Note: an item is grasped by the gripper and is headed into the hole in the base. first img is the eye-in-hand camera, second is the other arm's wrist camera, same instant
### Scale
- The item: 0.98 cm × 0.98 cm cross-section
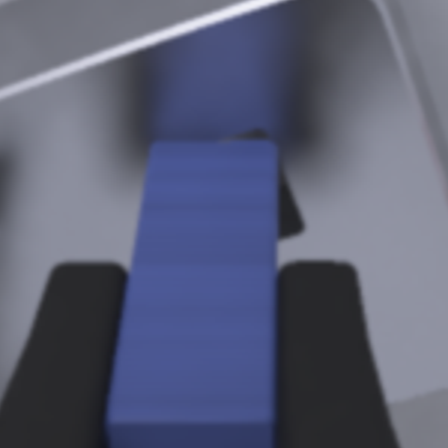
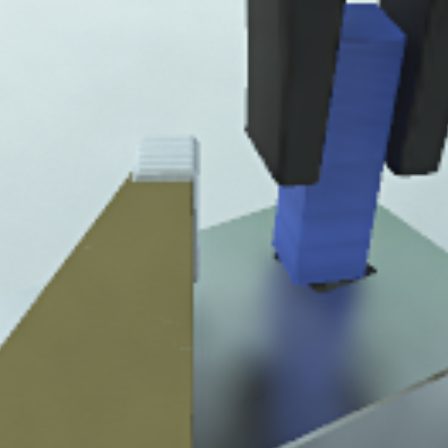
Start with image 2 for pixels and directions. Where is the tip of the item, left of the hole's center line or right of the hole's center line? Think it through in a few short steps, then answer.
Leading end at [317, 261], hole at [324, 263]
Gap along the axis ≈ 0.1 mm
Pushed straight in, it lands at [317, 261]
Its miss has a component of 7.8 px left
Scale that way ≈ 7.66 px/mm
Offset = 7.8 / 7.66 = 1.0 mm
Answer: left

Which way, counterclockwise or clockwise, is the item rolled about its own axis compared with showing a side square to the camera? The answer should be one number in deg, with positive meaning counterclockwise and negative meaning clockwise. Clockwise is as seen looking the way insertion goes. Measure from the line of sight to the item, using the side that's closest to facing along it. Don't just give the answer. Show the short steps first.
Across its leading end, its midline runs from [281, 264] to [352, 257]
Square to the camera, that would run from [280, 255] to [354, 266]
So it's rolled about 25° counterclockwise
Answer: 25

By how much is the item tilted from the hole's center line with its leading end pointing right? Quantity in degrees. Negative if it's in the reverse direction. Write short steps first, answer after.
Leading end at [317, 261]
30 mm back along its center line: [348, 54]
If it were straight, that would be at [348, 54]
The difference has a component of 0.0 px left
At about 8.57 px/mm, that's 0.0 / 8.57 = 0.0 mm
Its back end leans asin(0.0 / 30) = 0° that way
Answer: 0

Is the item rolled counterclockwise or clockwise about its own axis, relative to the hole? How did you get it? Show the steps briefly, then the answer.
Across its leading end, its midline runs from [281, 264] to [352, 257]
Matched to the hole, that would run from [288, 272] to [345, 250]
So it's rolled about 20° clockwise
Answer: clockwise

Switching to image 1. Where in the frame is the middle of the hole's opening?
[226, 199]

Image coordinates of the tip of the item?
[215, 194]

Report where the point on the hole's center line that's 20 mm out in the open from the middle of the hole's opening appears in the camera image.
[217, 346]

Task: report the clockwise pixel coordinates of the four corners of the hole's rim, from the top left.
[142, 165], [264, 125], [308, 232], [190, 268]

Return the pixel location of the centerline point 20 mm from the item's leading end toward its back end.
[203, 342]

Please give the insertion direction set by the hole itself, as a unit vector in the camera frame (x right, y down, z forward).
[0.00, -0.62, 0.78]

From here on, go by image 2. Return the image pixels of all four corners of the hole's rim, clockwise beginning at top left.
[270, 254], [329, 233], [379, 271], [319, 295]

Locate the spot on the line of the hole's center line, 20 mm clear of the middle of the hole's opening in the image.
[345, 131]

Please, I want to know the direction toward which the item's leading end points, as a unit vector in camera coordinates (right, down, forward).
[-0.08, 0.83, 0.56]

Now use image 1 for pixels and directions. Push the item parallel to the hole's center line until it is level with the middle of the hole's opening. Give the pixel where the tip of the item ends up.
[215, 194]
